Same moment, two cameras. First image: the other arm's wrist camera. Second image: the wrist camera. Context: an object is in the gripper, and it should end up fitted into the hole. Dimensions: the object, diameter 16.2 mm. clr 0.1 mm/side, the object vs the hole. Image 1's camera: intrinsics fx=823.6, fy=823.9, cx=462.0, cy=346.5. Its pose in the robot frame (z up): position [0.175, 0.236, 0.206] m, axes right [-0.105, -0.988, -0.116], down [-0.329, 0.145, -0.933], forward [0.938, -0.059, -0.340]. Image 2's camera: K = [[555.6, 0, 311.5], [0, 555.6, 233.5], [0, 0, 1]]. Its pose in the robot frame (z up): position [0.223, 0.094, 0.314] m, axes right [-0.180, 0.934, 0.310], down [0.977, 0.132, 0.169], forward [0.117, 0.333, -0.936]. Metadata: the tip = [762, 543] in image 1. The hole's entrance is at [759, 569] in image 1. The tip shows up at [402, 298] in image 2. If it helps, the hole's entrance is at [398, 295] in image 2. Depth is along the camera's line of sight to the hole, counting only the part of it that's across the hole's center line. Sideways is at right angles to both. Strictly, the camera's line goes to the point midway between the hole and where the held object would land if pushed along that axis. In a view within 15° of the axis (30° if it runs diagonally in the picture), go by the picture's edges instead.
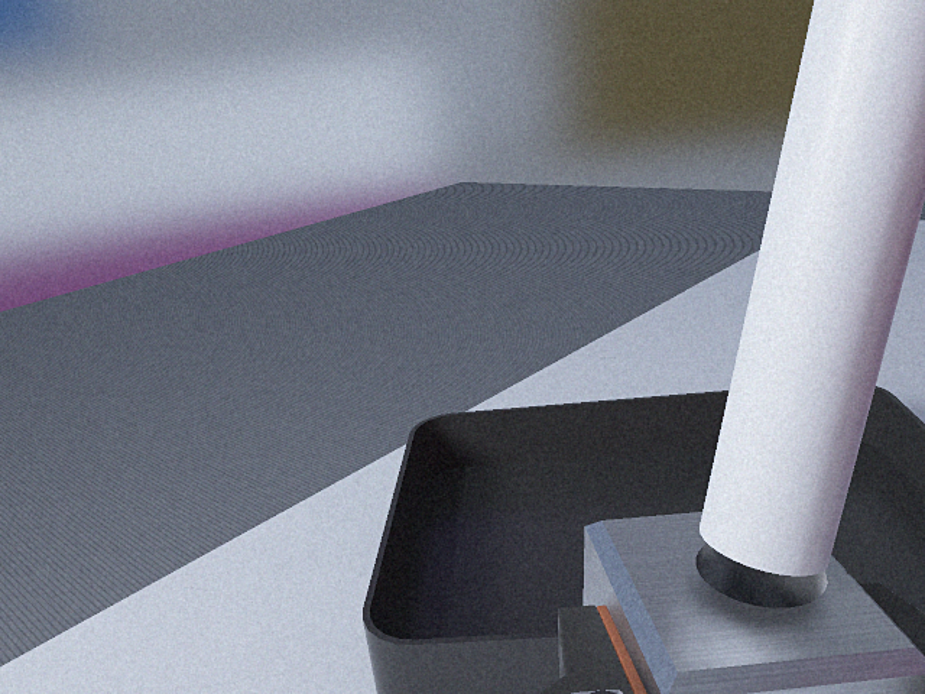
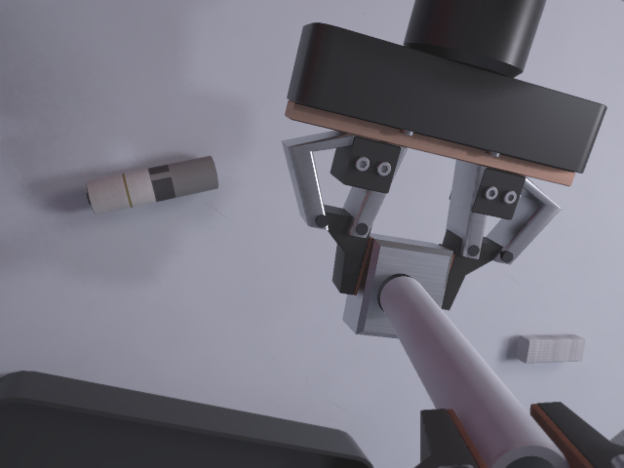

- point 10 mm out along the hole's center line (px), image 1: [766, 502]
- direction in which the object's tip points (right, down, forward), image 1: [-0.13, 0.96, 0.25]
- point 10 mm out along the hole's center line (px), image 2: [409, 302]
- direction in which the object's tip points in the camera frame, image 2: [-0.05, -0.20, 0.98]
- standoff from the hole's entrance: 4 mm
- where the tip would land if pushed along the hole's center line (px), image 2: [398, 295]
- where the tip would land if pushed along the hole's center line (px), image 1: [760, 568]

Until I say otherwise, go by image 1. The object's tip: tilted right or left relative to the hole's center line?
left

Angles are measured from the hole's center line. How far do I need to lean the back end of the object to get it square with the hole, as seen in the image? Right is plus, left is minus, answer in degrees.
-7°

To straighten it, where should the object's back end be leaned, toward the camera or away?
It should be leaned toward the camera.

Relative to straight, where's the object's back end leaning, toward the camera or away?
It's leaning away from the camera.
